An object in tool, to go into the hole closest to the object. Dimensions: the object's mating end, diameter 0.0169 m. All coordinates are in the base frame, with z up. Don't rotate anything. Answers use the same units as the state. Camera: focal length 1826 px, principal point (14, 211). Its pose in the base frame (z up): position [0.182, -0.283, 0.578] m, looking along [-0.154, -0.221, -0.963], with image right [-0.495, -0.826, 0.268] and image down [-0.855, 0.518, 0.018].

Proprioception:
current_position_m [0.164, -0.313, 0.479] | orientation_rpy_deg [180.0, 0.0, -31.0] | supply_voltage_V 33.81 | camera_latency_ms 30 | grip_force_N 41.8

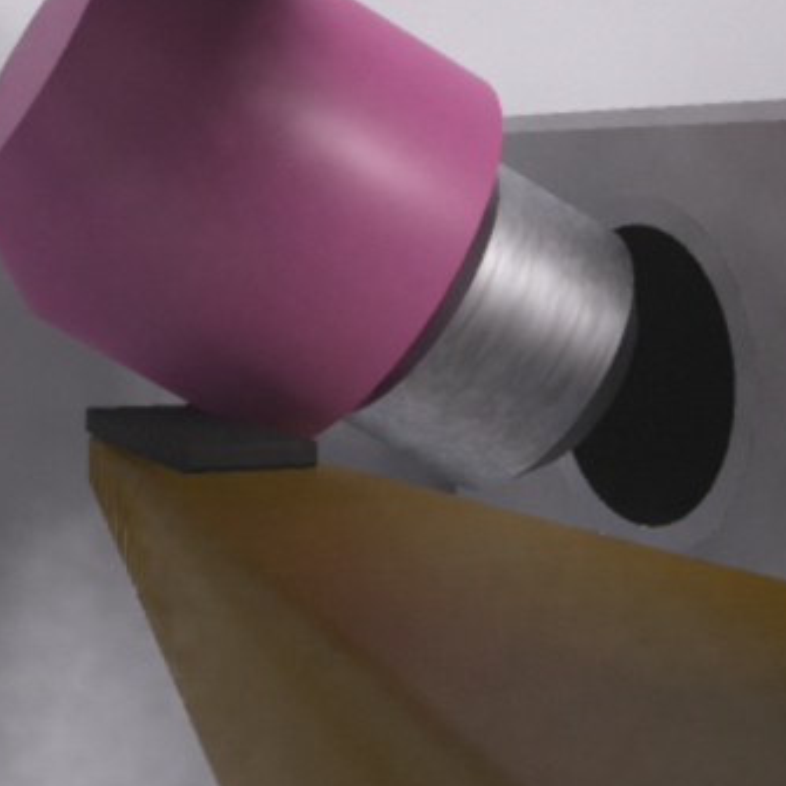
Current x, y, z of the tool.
[0.164, -0.313, 0.479]
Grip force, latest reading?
41.8 N
